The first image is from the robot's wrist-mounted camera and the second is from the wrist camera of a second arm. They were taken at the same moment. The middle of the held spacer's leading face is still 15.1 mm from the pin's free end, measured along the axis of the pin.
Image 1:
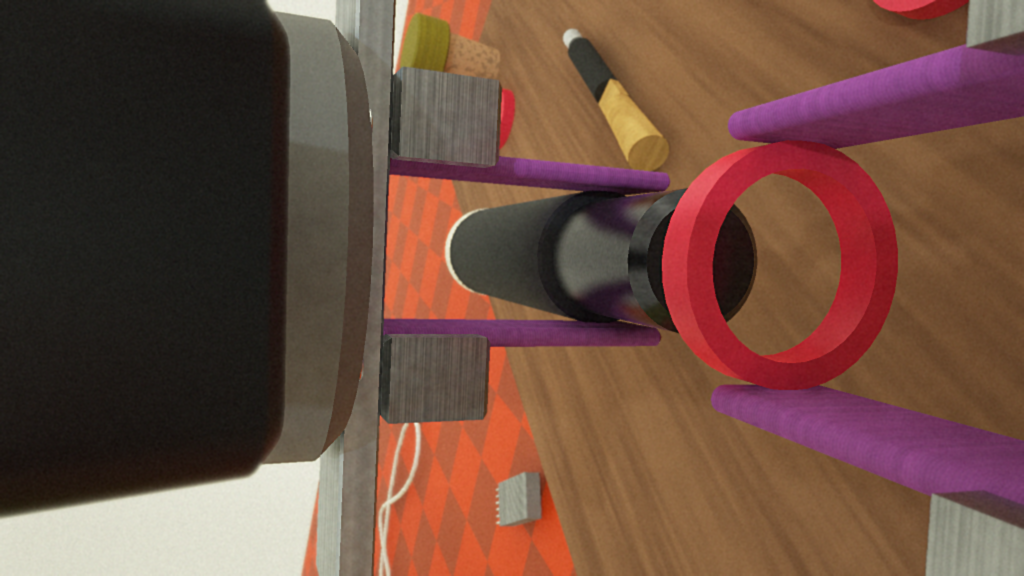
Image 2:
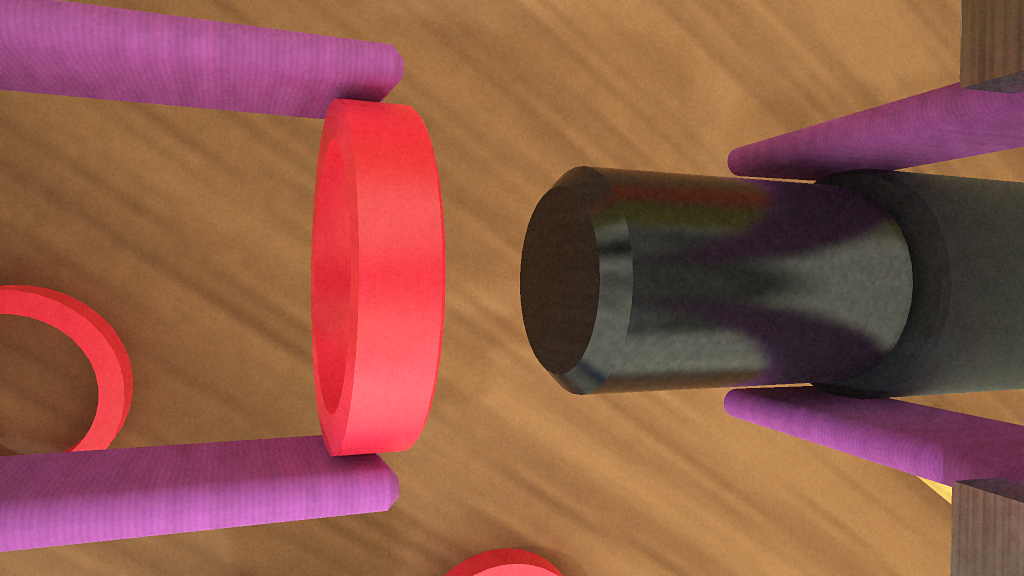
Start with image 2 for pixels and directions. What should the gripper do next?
It's lined up and straight, so guide it straight on.
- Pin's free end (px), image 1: (701, 262)
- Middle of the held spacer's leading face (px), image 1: (766, 265)
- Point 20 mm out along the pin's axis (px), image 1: (791, 266)
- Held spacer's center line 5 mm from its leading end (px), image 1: (792, 266)
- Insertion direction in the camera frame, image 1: [-0.29, -0.06, 0.96]
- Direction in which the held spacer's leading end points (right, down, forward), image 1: [-0.29, -0.06, 0.96]
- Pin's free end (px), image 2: (555, 280)
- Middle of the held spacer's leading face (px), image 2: (399, 278)
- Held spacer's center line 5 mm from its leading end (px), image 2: (341, 277)
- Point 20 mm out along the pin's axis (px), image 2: (342, 277)
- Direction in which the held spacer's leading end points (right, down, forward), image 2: [0.93, 0.01, 0.37]
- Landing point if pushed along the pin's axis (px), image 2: (555, 280)
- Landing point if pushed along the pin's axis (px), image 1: (701, 262)
